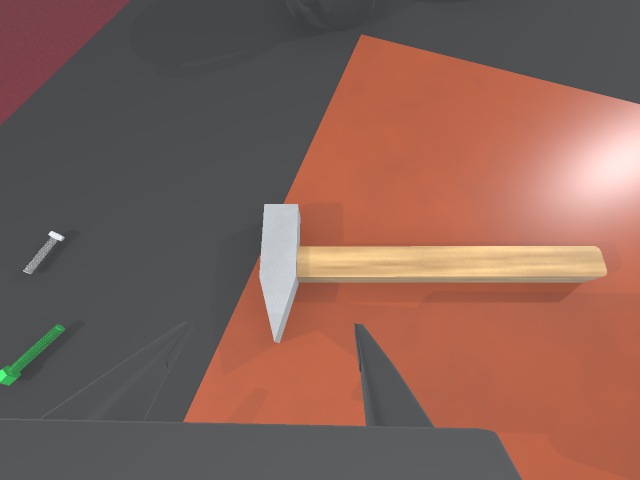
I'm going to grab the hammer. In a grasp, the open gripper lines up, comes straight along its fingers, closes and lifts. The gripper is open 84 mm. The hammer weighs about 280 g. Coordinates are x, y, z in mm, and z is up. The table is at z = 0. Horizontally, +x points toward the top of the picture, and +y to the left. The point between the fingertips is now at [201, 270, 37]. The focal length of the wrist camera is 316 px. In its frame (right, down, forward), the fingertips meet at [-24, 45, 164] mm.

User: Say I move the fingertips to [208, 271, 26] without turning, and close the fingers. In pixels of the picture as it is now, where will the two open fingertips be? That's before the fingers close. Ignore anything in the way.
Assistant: [201, 314] and [351, 317]

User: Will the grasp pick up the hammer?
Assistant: No
